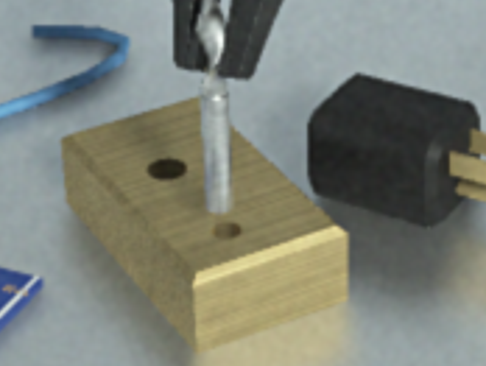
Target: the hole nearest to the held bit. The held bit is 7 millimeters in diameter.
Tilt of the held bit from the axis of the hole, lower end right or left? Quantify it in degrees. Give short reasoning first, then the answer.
Lower end at (219, 207)
50 mm back along its center line: (210, 30)
If it were straight, that would be at (210, 30)
The difference has a component of 0.0 px right
At about 4.23 px/mm, that's 0.0 / 4.23 = 0.0 mm
Its tail end leans asin(0.0 / 50) = 0° that way
Final answer: 0°
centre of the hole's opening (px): (226, 230)
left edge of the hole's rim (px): (211, 231)
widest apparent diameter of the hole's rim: 31 px
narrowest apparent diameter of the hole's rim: 17 px
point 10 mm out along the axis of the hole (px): (224, 196)
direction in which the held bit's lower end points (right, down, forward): [0.02, 0.88, 0.48]
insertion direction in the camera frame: [0.02, 0.88, 0.48]
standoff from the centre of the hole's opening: 7.0 mm
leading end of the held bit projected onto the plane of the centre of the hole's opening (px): (220, 231)
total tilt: 0°
